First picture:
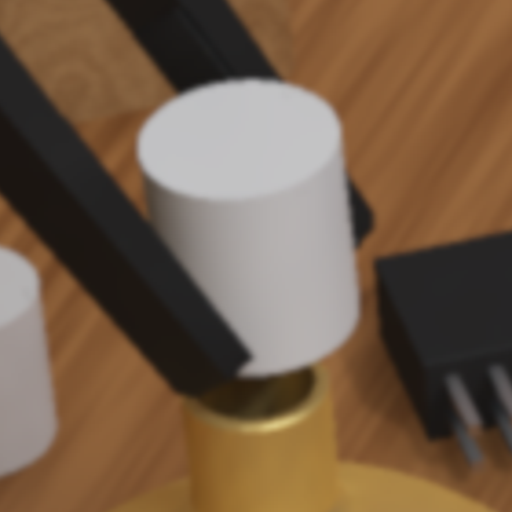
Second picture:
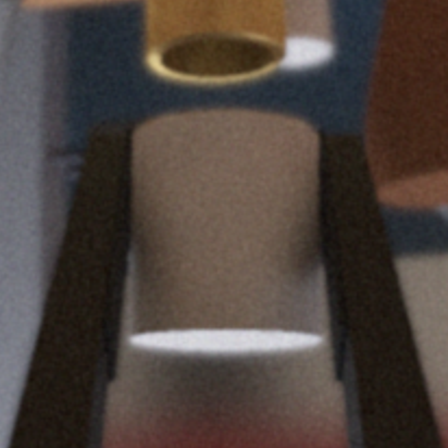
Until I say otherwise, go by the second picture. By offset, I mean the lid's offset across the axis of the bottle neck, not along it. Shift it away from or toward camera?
Toward
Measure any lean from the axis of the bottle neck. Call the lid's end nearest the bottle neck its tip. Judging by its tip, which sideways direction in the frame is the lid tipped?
Right
